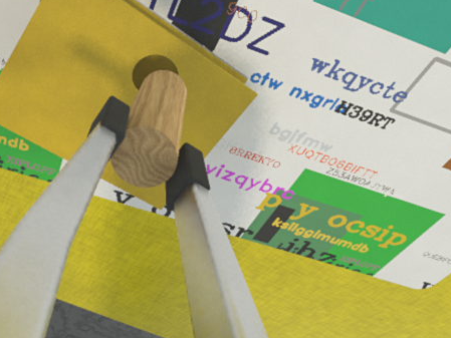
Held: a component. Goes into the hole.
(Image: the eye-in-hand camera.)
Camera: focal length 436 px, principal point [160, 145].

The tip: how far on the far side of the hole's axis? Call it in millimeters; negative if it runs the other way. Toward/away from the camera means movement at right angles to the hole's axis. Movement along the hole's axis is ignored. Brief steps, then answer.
Tip at [163, 92], hole at [155, 77]
Gap along the axis ≈ 34.4 mm
Pushed straight in, it lands at [159, 70]
Its miss has a component of 6.1 px toward the camera
Scale that way ≈ 1.69 px/mm
Offset = 6.1 / 1.69 = 3.6 mm
Answer: -3.6
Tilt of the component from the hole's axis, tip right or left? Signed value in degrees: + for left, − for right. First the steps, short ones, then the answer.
Tip at [163, 92]
50 mm back along its center line: [151, 130]
If it were straight, that would be at [172, 139]
The difference has a component of 18.6 px left
At about 2.56 px/mm, that's 18.6 / 2.56 = 7.3 mm
Its back end leans asin(7.3 / 50) = 8° that way, so its tip points right
Answer: -8
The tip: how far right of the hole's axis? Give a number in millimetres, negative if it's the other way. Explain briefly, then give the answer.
Tip at [163, 92], hole at [155, 77]
Gap along the axis ≈ 34.4 mm
Pushed straight in, it lands at [159, 70]
Its miss has a component of 5.2 px right
Scale that way ≈ 1.77 px/mm
Offset = 5.2 / 1.77 = 2.9 mm
Answer: 2.9
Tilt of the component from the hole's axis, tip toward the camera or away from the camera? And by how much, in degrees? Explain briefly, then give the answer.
Tip at [163, 92]
50 mm back along its center line: [151, 130]
If it were straight, that would be at [172, 139]
The difference has a component of 11.4 px toward the camera
At about 2.27 px/mm, that's 11.4 / 2.27 = 5.0 mm
Its back end leans asin(5.0 / 50) = 6° that way, so its tip points away from the camera
Answer: away, 6°
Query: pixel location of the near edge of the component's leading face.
[160, 70]
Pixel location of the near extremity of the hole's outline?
[151, 54]
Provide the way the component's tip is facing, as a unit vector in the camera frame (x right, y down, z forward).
[0.10, -0.41, 0.91]
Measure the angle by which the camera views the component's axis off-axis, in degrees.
18°
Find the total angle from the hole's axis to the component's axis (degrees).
10°
